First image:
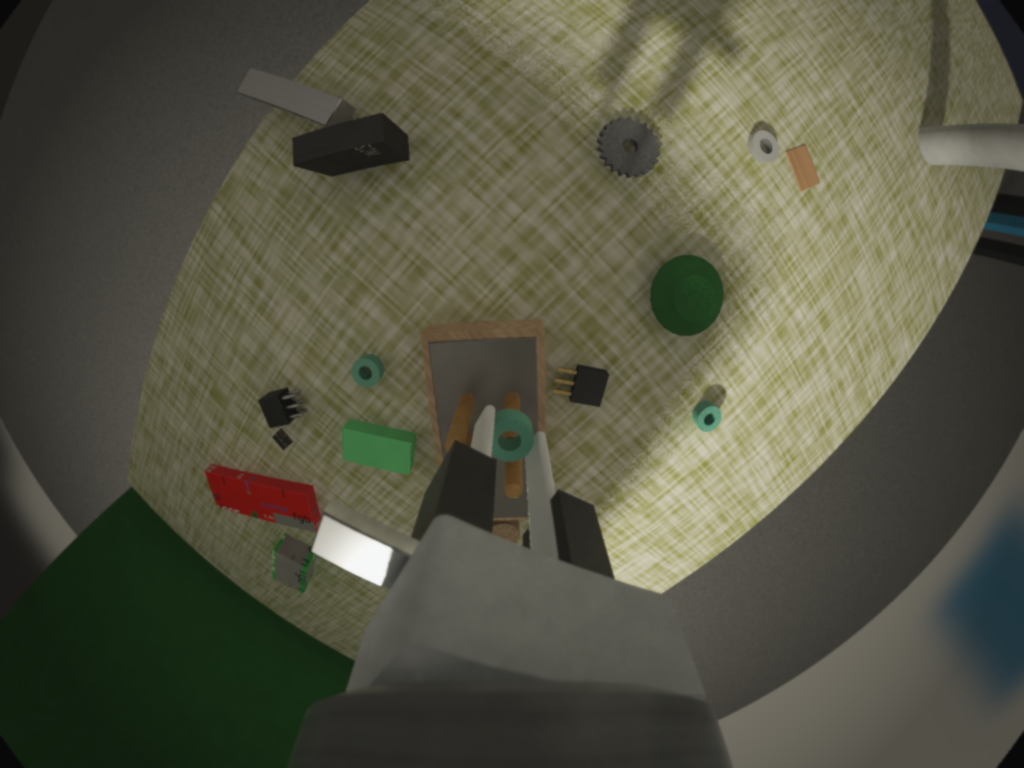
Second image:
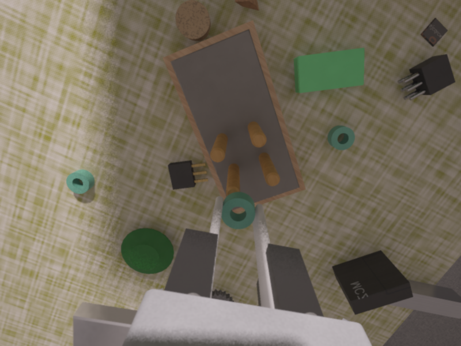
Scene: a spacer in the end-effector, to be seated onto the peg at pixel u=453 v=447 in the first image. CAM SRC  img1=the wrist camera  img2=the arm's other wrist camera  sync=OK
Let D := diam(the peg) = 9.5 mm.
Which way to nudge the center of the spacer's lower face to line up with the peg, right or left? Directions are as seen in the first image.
left
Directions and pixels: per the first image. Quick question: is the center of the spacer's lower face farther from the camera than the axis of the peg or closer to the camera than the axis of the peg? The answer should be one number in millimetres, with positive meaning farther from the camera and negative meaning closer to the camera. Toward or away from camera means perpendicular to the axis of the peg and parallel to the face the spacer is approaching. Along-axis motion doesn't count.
-15.5
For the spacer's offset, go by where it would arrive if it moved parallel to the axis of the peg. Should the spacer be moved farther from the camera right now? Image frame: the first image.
Yes
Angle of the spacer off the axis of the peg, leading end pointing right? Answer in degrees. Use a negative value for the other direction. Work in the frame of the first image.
-2
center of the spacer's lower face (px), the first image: (509,429)
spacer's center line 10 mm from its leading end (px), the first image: (509,440)
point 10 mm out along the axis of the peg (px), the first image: (450,458)
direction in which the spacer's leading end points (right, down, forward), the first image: [-0.02, -0.36, 0.93]
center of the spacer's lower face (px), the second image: (238,206)
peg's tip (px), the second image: (272,180)
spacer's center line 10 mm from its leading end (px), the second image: (238,213)
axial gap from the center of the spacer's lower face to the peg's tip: 0.5 mm
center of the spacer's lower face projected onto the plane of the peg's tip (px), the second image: (238,206)
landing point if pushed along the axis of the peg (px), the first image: (509,428)
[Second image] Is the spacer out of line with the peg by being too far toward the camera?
No
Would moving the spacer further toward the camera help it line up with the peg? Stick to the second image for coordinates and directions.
Yes
